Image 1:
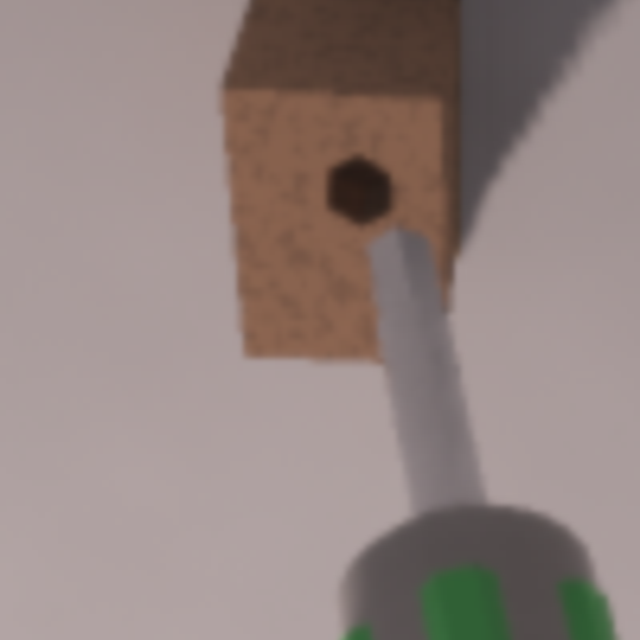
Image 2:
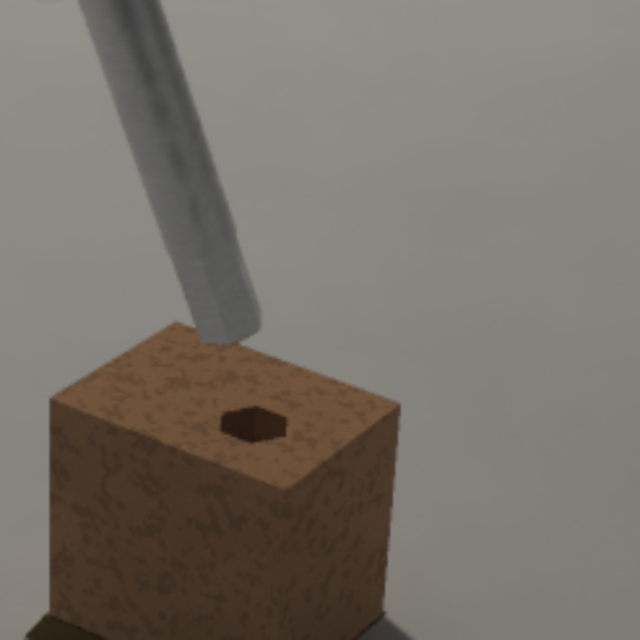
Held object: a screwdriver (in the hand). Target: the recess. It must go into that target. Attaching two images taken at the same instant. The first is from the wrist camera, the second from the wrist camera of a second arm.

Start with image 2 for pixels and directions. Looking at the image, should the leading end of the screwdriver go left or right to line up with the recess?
right
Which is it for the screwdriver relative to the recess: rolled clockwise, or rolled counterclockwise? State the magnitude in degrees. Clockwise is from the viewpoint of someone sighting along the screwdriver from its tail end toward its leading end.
counterclockwise, 3 deg
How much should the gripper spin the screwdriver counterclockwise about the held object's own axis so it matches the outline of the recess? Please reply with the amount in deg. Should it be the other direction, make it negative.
-3
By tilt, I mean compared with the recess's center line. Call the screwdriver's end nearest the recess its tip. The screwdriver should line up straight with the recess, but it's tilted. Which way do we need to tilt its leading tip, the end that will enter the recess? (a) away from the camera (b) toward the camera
b
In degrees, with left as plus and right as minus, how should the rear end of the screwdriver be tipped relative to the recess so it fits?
-19°
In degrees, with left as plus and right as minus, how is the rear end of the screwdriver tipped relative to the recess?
+19°
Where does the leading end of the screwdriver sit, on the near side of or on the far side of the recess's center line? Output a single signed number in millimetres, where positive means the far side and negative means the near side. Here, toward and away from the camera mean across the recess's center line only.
-4.2
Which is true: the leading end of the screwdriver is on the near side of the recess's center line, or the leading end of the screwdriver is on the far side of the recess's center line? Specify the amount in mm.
near side, 4.2 mm
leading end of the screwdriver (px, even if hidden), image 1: (398, 252)
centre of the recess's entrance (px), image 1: (359, 190)
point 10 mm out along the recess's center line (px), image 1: (350, 237)
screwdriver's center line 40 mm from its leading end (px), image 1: (463, 578)
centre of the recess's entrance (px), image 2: (253, 424)
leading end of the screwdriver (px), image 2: (232, 330)
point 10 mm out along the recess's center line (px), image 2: (258, 336)
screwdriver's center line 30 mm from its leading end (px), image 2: (135, 48)
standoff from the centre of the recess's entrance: 12.8 mm
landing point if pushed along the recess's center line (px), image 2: (227, 444)
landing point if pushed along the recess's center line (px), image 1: (408, 191)
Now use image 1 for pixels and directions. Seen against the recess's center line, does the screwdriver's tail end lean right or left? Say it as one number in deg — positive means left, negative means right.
-14
